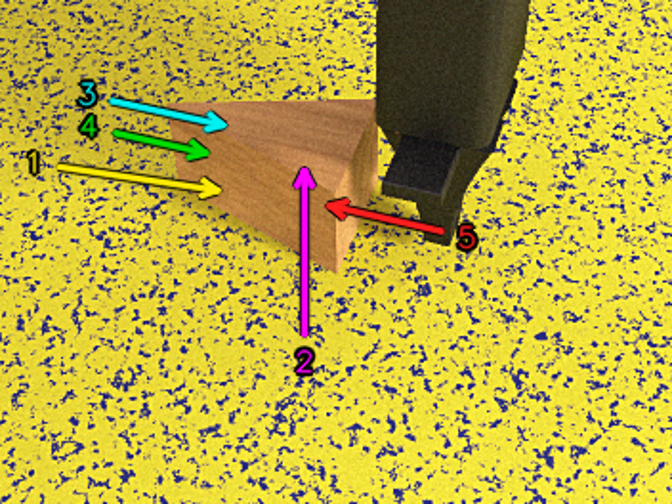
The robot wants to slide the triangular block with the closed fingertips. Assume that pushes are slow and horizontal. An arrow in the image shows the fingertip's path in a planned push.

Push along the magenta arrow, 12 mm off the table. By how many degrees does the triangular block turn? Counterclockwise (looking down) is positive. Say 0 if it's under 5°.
32
